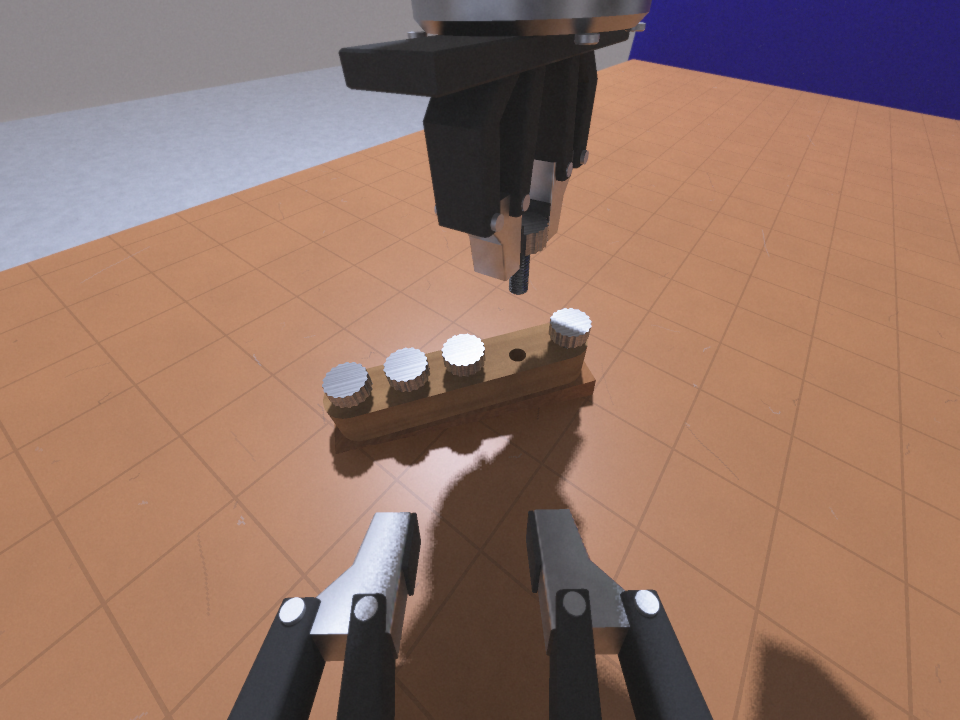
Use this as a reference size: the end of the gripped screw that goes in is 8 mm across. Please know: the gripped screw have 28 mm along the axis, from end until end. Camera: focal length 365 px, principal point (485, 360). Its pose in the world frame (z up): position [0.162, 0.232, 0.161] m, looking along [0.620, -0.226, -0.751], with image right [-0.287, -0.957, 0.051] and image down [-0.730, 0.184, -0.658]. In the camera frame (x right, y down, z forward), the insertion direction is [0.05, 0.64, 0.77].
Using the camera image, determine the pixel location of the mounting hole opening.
(517, 354)

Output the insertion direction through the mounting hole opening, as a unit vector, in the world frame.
[0.00, -0.10, -0.99]

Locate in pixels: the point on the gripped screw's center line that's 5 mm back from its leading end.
(518, 279)

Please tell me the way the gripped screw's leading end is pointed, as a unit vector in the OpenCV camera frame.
[0.03, 0.71, 0.71]

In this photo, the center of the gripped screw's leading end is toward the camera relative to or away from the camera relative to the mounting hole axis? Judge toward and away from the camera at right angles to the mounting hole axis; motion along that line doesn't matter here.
away

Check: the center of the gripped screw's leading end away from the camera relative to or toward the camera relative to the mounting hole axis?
away

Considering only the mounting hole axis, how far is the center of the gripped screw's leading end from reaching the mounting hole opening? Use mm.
39.1 mm

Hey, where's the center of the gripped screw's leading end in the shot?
(518, 289)

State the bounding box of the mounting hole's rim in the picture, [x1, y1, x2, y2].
[508, 348, 526, 361]

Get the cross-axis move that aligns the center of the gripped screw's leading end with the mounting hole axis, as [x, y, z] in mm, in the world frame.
[-1.4, 0.0, 0.0]

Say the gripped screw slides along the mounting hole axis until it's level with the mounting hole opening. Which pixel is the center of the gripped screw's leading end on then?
(516, 352)

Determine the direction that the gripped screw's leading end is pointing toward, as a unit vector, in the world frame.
[-0.08, -0.05, -0.99]

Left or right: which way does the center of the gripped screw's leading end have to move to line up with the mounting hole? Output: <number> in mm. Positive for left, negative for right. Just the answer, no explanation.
-0.5

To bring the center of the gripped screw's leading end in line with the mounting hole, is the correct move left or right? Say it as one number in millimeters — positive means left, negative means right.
-0.5
